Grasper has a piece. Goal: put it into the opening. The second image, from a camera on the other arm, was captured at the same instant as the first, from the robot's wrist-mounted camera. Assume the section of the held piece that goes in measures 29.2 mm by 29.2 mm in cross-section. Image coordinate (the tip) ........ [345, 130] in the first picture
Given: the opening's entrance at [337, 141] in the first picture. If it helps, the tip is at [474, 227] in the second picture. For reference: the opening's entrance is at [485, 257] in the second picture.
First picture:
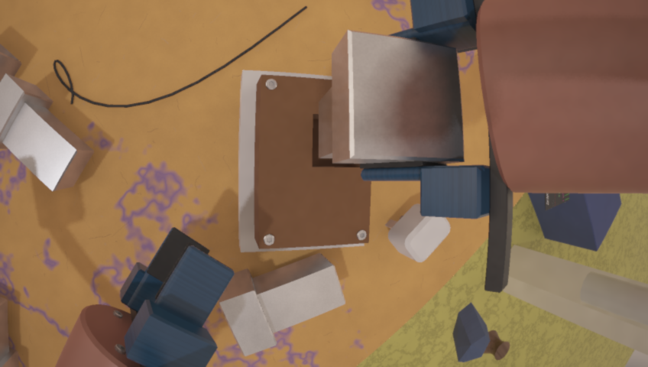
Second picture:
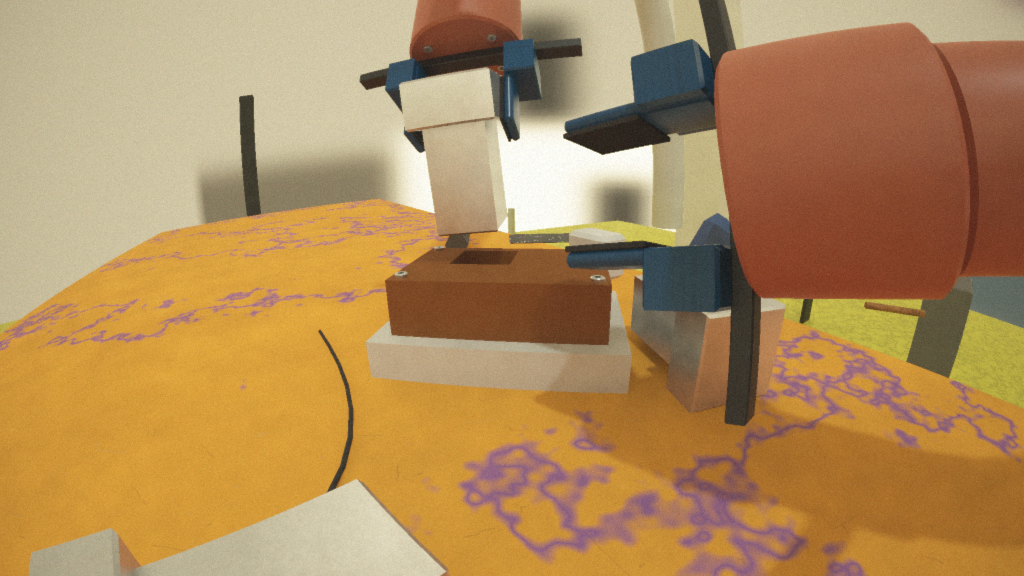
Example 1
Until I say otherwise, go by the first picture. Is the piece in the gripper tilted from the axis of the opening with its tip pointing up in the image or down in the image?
down

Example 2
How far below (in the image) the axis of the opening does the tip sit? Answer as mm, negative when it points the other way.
-5

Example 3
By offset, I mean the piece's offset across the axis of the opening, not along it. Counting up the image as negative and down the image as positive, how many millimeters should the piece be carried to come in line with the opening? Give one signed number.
+5 mm

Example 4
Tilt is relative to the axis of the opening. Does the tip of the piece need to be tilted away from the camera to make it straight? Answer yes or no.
no

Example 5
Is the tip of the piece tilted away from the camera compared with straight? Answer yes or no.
yes
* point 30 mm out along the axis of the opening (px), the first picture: [358, 138]
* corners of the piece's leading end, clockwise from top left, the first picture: [320, 104], [369, 107], [370, 157], [320, 156]
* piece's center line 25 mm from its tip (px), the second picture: [467, 177]
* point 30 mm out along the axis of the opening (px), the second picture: [483, 198]
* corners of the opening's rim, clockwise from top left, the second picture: [449, 263], [464, 250], [518, 251], [509, 264]
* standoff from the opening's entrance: 16 mm
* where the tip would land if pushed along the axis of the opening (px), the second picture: [475, 257]
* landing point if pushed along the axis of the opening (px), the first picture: [335, 132]
